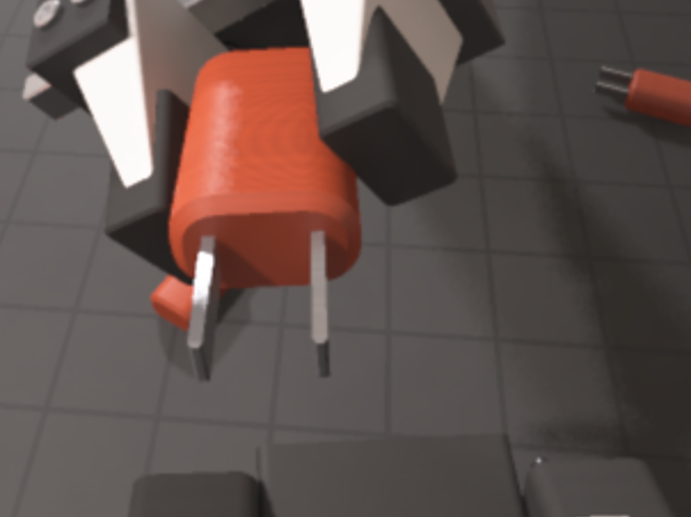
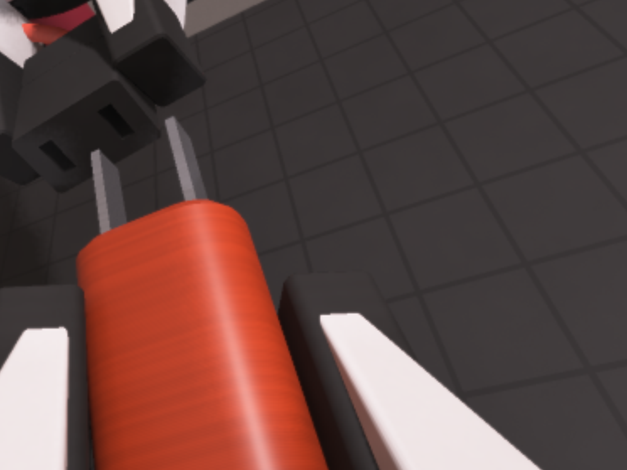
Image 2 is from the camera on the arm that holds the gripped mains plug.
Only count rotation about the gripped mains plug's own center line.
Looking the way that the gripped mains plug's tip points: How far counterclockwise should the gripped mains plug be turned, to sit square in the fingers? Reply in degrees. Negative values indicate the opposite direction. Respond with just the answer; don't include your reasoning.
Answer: -28
